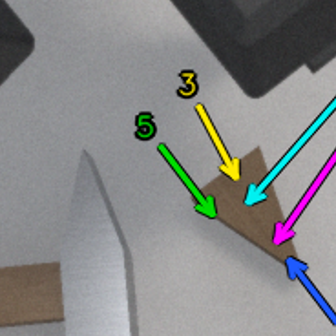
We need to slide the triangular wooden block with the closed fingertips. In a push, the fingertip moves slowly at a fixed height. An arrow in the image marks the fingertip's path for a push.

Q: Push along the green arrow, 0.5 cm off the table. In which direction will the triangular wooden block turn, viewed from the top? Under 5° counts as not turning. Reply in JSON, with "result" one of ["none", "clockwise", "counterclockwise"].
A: {"result": "counterclockwise"}

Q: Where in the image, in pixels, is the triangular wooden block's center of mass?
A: (252, 209)
